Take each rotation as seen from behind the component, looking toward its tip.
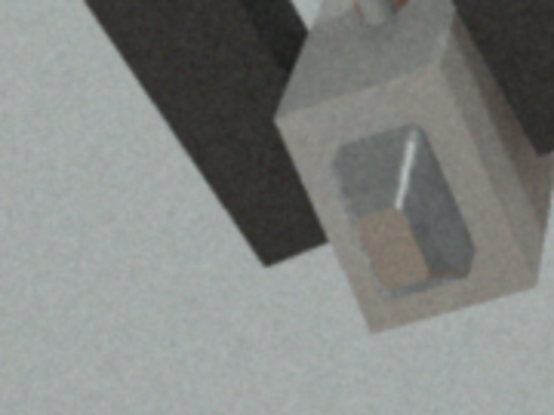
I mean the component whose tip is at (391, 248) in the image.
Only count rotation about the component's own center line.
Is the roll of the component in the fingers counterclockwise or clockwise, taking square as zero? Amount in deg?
Counterclockwise, 5 deg
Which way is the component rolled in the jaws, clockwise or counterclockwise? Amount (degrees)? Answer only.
Counterclockwise, 5 deg
